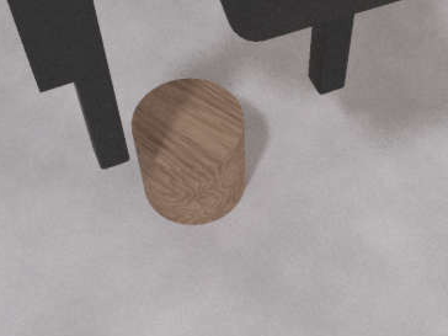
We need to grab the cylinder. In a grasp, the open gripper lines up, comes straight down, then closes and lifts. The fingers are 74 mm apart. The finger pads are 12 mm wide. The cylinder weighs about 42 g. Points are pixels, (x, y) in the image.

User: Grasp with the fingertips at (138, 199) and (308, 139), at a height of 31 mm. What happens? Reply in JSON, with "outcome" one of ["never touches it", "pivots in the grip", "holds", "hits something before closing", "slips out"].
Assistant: {"outcome": "slips out"}
